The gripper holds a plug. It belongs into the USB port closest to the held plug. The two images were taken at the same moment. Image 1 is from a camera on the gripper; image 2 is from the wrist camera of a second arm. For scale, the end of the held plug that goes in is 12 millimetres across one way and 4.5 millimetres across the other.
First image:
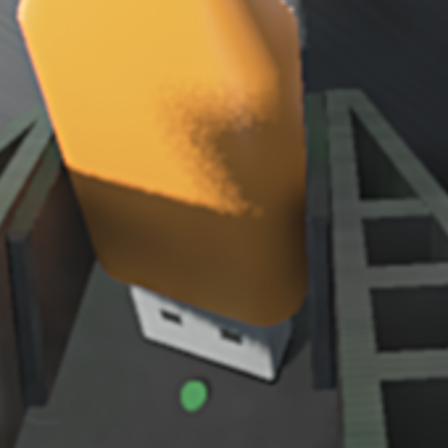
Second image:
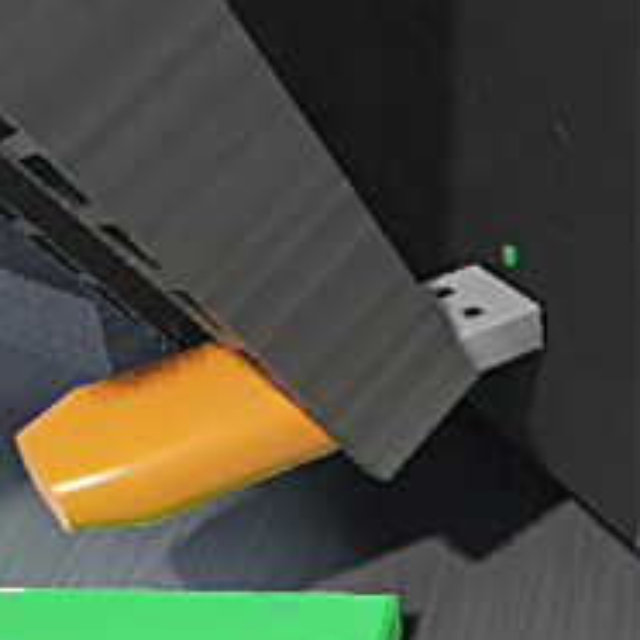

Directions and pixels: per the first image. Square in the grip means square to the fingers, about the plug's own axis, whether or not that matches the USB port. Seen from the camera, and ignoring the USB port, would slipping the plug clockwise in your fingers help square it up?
No
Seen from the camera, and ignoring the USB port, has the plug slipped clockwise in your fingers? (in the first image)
Yes
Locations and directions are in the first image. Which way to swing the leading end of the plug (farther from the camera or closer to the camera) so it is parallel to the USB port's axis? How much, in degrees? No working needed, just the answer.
farther, 4 deg
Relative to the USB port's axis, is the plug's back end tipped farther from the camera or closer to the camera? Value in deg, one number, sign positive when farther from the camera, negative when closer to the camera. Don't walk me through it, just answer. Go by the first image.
4
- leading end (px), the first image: (218, 332)
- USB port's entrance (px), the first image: (219, 332)
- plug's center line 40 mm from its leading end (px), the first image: (158, 23)
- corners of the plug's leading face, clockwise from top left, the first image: (167, 288), (292, 328), (273, 381), (144, 336)
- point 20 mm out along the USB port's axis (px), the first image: (198, 224)
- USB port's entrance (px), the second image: (514, 304)
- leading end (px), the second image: (510, 304)
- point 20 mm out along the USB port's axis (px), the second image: (327, 358)
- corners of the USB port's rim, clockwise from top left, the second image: (482, 259), (546, 305), (547, 351), (485, 304)
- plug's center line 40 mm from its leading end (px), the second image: (117, 453)
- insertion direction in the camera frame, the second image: [0.83, -0.31, 0.47]
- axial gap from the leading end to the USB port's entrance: 0.5 mm
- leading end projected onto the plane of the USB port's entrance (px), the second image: (514, 303)
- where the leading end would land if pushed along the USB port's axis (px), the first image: (218, 334)
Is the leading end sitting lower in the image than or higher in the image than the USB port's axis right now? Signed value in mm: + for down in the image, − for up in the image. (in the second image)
-0.2
